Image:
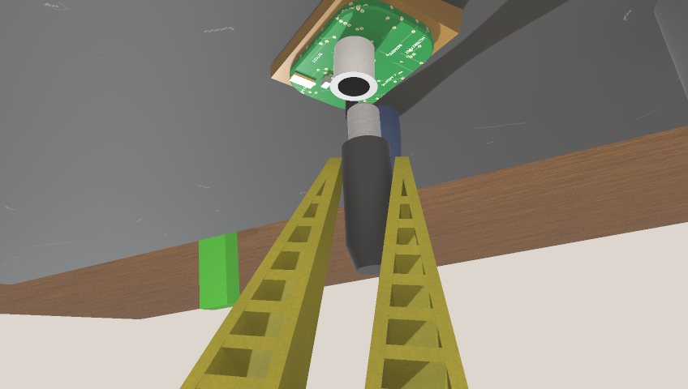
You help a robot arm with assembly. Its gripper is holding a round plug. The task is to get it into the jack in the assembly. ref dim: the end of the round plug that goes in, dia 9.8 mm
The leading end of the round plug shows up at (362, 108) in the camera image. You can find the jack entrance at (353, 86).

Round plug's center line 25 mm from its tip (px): (367, 181)
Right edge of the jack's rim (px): (369, 86)
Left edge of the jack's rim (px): (337, 86)
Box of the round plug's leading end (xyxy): [351, 102, 373, 114]
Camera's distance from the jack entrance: 16.0 cm
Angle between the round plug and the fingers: 24 degrees
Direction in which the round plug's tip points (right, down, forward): [-0.04, -0.91, 0.41]
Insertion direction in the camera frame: [0.02, -0.91, 0.41]
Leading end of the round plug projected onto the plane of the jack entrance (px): (362, 81)
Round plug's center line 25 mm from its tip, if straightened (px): (362, 181)

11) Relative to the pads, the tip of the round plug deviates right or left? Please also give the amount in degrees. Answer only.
7 degrees left

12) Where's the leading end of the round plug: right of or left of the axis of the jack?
Right

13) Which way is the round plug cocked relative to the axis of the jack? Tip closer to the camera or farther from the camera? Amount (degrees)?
0 degrees

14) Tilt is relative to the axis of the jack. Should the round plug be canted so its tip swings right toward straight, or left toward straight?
Right

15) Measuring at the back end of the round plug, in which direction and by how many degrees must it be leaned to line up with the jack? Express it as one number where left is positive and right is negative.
+4°

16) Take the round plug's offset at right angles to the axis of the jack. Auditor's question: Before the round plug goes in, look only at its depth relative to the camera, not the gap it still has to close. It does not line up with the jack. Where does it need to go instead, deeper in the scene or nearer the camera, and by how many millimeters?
Deeper in the scene, 2.9 mm
